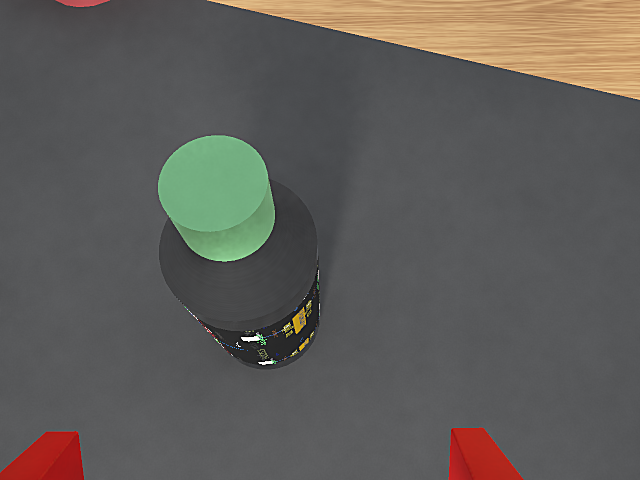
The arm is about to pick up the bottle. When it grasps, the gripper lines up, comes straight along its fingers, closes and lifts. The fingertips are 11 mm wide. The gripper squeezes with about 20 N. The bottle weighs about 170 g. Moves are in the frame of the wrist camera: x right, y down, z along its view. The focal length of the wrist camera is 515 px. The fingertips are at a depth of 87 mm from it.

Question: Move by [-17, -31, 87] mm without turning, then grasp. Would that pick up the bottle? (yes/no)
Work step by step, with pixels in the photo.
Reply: Open fingertips: [148, 258] and [332, 256]
Their height above the table: 92 mm
Way in: clear.
The fingers overlap it by 26 mm from their tips.
Width at the pads: 51 mm
Once gripped, the pads press on it head-on.
Weight: about 170 g
Center of mass: [253, 280]
The pads can hold that.
Answer: yes
